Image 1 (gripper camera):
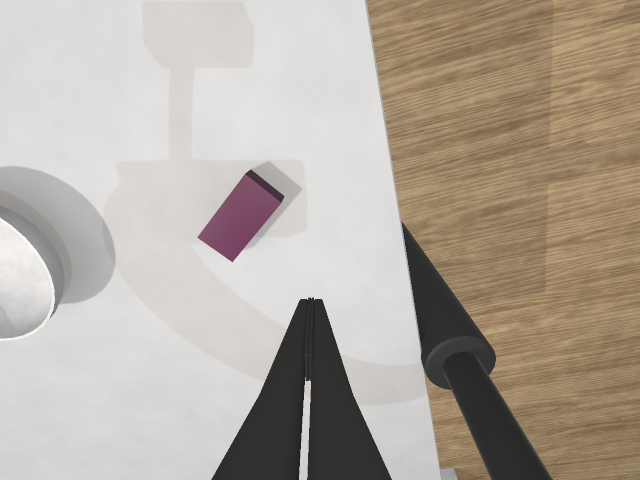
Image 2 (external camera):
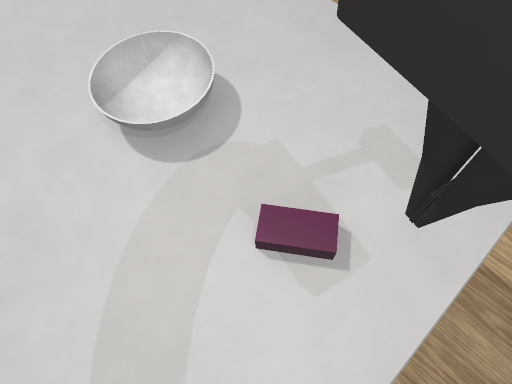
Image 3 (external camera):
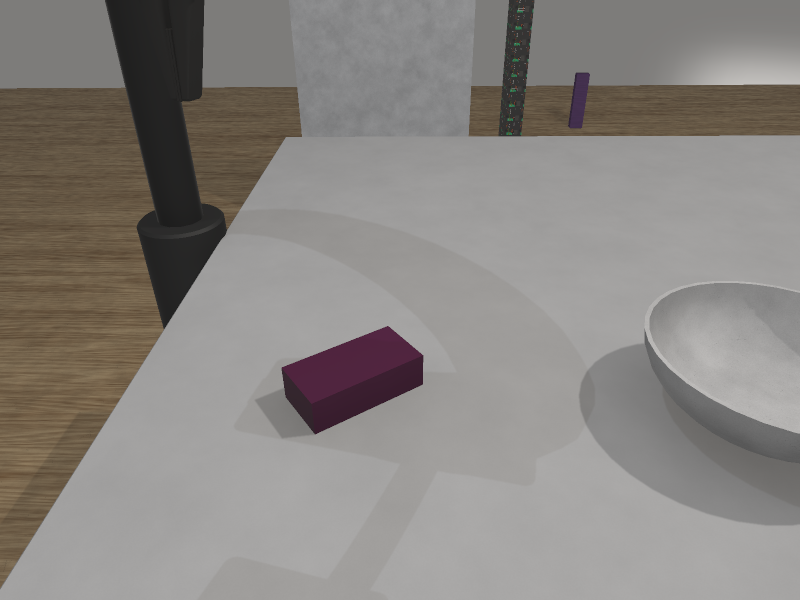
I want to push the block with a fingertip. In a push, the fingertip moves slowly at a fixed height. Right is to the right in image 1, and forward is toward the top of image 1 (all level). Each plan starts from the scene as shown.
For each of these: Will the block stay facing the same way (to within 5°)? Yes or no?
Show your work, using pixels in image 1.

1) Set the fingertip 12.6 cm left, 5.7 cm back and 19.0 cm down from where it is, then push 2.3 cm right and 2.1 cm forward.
Center of mass: (241, 216)
Path: (205, 251) to (223, 234)
The line of the push goes through the center of mass.
That leaves almost no lever to turn it.
Answer: Yes

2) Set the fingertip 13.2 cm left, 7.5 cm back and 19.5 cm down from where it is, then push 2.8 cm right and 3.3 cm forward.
Center of mass: (241, 216)
Path: (204, 263) to (224, 237)
The line of the push goes through the center of mass.
That leaves almost no lever to turn it.
Answer: Yes

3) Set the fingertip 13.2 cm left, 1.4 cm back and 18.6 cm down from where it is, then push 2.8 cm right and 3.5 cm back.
Center of mass: (241, 216)
Path: (193, 216) to (223, 246)
Looking along the push, its line passes 3.9 cm right of the center of mass.
Pushing on the right turns it counterclockwise.
Answer: No

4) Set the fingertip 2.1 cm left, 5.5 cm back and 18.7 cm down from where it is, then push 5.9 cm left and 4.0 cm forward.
Center of mass: (241, 216)
Path: (298, 251) to (242, 217)
The line of the push goes through the center of mass.
That leaves almost no lever to turn it.
Answer: Yes

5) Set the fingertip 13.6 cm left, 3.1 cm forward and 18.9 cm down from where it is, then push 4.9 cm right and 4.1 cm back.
Center of mass: (241, 216)
Path: (183, 173) to (236, 212)
The line of the push goes through the center of mass.
That leaves almost no lever to turn it.
Answer: Yes
